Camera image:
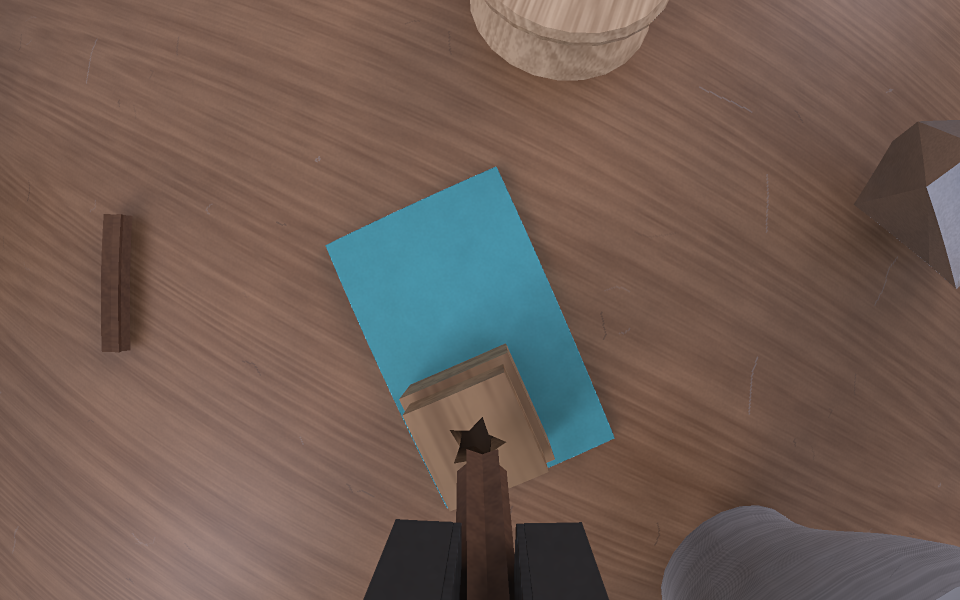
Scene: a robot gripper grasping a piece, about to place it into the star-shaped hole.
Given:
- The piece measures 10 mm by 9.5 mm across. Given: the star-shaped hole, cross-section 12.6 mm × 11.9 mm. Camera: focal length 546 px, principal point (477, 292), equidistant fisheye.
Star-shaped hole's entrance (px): (476, 444)
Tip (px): (482, 465)
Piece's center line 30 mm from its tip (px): (486, 585)
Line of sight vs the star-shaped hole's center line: 18°
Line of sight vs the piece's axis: 41°
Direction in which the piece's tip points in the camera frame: [-0.02, -0.40, 0.92]
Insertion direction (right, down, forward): [0.03, -0.03, 1.00]
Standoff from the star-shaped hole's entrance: 10 mm
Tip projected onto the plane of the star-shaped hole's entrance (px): (482, 449)
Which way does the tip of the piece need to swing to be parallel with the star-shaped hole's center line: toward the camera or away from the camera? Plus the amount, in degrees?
Away, 21°
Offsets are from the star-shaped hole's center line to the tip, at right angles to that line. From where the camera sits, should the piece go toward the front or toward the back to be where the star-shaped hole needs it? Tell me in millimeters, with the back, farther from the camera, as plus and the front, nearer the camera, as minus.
-1 mm
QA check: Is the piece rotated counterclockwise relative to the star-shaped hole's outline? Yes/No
No
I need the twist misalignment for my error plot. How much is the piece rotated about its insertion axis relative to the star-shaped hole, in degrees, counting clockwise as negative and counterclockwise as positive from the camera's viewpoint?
-25°
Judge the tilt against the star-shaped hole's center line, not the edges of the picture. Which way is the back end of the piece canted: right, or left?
It's canted right.
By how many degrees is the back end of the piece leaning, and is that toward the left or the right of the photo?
4°, toward the right.
